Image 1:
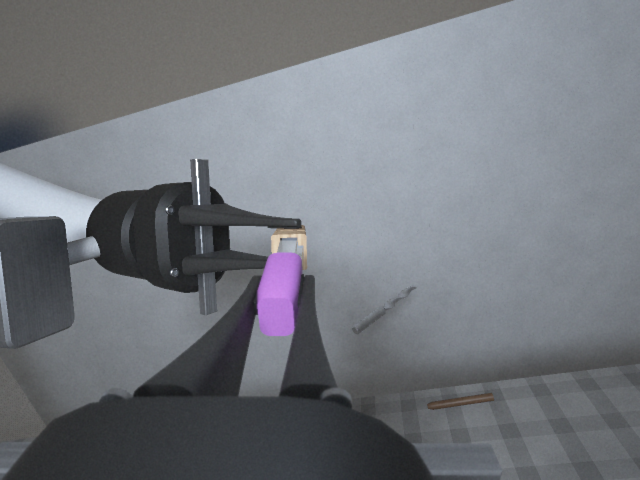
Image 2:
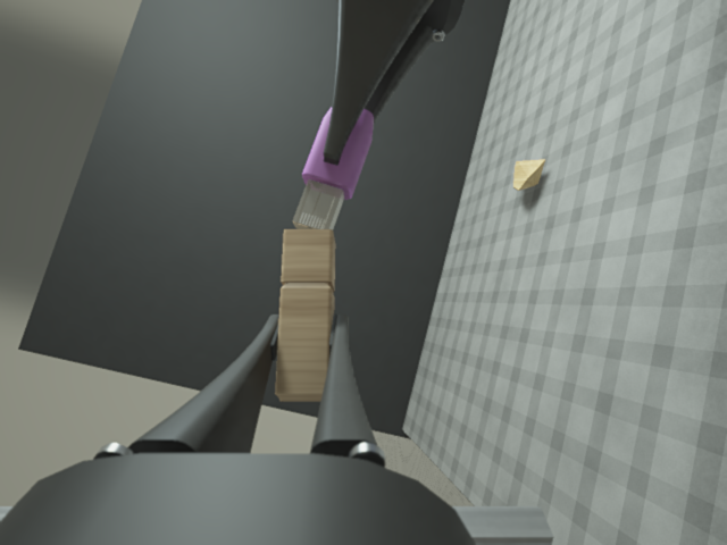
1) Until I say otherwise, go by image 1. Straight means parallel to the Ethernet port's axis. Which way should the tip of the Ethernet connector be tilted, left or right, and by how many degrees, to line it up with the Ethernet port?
Left, 4 degrees

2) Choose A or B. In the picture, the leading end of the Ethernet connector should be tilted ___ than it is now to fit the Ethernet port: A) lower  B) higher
A

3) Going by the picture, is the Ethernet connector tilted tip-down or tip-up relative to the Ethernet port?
tip-up

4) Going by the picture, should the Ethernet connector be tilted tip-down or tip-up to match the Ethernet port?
tip-down
